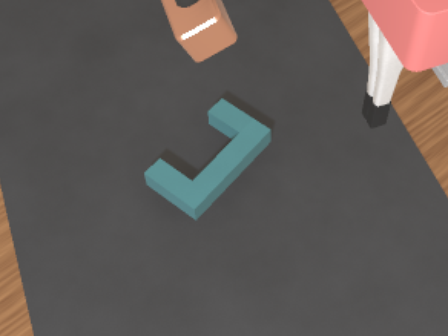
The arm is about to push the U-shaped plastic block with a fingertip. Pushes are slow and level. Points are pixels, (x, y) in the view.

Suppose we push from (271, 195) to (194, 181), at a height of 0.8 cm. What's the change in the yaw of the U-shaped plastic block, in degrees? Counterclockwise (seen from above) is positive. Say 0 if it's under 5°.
-27
